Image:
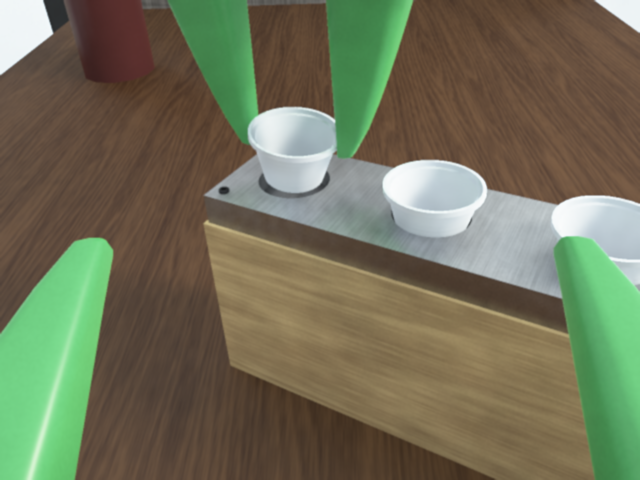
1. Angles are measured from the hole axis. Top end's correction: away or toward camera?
away

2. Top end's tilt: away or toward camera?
toward

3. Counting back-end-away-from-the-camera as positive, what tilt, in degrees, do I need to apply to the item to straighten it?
6 degrees

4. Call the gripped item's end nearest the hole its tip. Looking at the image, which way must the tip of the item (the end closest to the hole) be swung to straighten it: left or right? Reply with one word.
right
